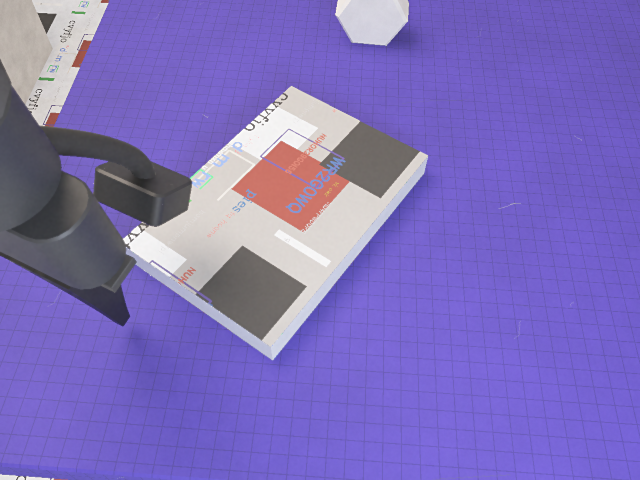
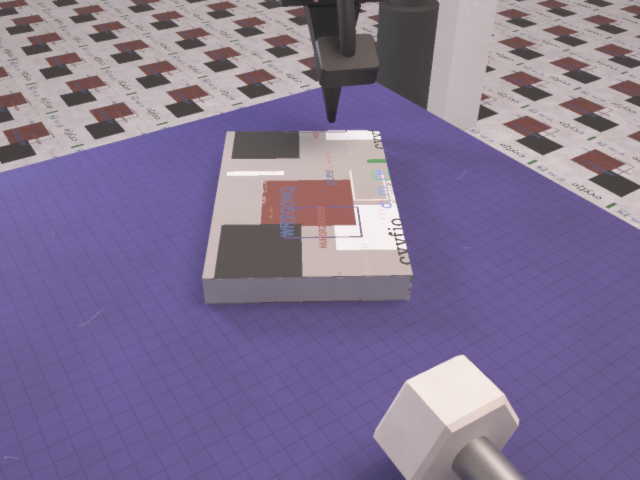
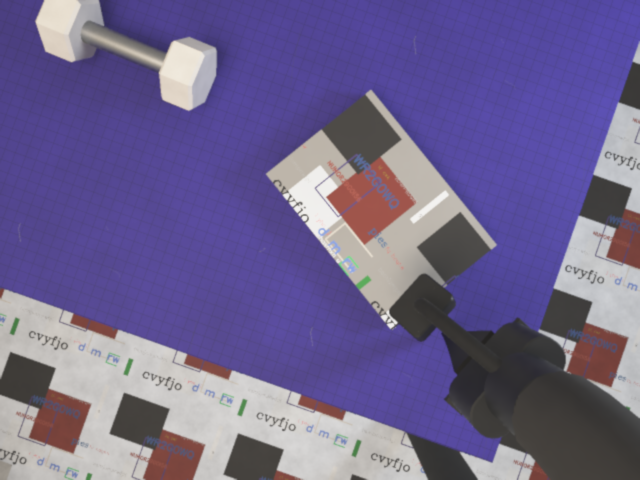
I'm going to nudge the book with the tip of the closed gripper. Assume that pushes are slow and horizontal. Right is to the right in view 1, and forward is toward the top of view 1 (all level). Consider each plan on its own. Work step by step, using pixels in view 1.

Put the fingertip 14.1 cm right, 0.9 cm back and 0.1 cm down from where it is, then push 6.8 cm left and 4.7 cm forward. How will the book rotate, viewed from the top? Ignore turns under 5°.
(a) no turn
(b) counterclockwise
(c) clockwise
Center of mass: [283, 205]
Path: [318, 334] to [229, 277]
Looking along the push, its line passes 7.8 cm left of the center of mass.
Pushing on the left turns it clockwise.
Answer: c

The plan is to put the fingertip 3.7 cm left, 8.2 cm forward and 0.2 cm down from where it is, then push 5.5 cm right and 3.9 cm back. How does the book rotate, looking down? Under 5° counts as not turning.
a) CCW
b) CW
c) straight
Center of mass: [283, 205]
Path: [97, 229] to [158, 271]
Looking along the push, its line passes 10.6 cm right of the center of mass.
Pushing on the right turns it counterclockwise.
Answer: a

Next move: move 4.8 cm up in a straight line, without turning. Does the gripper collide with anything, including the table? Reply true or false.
Path of the gripper's tip: [123, 320] to [104, 287]
Height above the table: 1.2 cm to 6.0 cm
Nothing is in the way.
Answer: false
